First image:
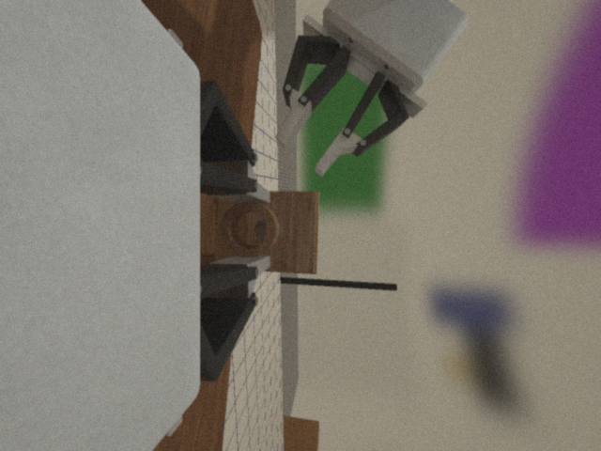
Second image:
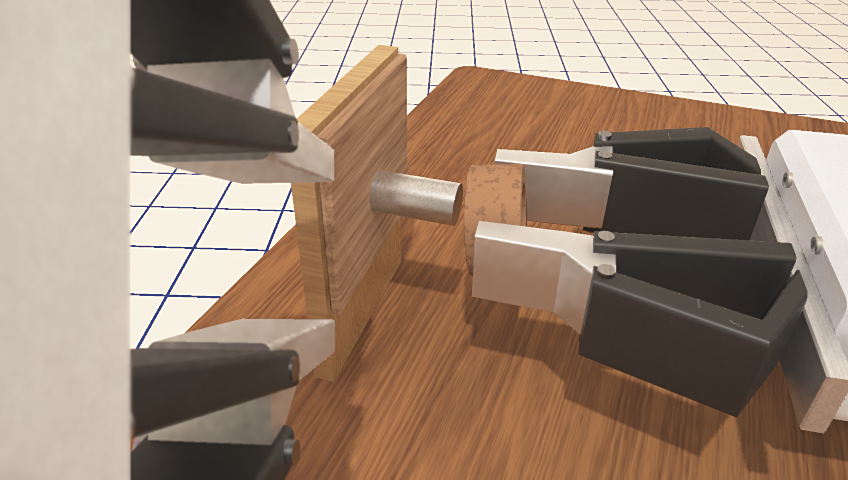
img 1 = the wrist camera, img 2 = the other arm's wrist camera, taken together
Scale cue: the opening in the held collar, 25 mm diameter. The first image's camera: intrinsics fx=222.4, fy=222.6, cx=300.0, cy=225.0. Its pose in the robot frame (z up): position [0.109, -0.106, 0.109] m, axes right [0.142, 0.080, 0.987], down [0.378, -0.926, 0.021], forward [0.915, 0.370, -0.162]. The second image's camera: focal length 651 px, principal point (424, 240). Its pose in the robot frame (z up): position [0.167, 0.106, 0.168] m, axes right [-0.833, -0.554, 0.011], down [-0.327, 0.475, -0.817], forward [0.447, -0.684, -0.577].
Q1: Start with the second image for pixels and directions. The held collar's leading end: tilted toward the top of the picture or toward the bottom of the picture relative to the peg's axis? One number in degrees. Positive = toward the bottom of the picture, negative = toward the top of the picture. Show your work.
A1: Leading end at (471, 220)
10 mm back along its center line: (502, 220)
If it were straight, that would be at (501, 225)
The difference has a component of 5.4 px toward the top of the picture
At about 3.08 px/mm, that's 5.4 / 3.08 = 1.8 mm
Its rear end leans asin(1.8 / 10) = 10° that way, so its leading end points toward the bottom of the picture
=> +10
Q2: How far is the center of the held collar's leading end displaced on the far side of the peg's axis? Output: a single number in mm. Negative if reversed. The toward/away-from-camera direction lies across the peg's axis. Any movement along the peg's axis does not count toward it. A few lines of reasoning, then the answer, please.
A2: The second image: leading end at (471, 220), peg at (457, 204)
The first image: leading end at (254, 228), peg at (263, 229)
Let g be the gap along the axis, d the offset away from the second image's camera, and s the offset downward in the second image
s ≈ 4.3 mm
In the second image it looks 5.4 mm out along the axis: 0.98 g + 0.19 d = 5.4
In the first image it looks 1.3 mm across the axis (down is positive): 0.93 d - 0.36 s = 1.3
Solving: g = 4.9 mm, d = 3.1 mm
=> +3.1
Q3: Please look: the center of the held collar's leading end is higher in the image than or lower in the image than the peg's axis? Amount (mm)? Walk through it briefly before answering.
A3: Leading end at (471, 220), peg at (457, 204)
Gap along the axis ≈ 4.9 mm
Pushed straight on, it lands at (457, 218)
Its miss has a component of 13.2 px toward the bottom of the picture
Scale that way ≈ 3.06 px/mm
Offset = 13.2 / 3.06 = 4.3 mm
=> 4.3 mm lower
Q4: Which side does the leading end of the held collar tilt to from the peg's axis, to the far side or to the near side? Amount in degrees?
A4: 2° to the near side
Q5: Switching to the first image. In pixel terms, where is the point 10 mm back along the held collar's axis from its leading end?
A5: (250, 229)
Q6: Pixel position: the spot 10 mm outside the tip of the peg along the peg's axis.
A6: (258, 227)
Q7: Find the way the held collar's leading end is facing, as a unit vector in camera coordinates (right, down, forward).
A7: [0.03, -0.03, 1.00]
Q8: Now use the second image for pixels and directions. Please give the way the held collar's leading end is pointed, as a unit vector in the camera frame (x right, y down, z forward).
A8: [-0.98, 0.00, 0.21]
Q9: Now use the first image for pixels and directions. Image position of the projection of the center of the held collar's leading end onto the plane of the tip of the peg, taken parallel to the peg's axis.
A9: (256, 229)
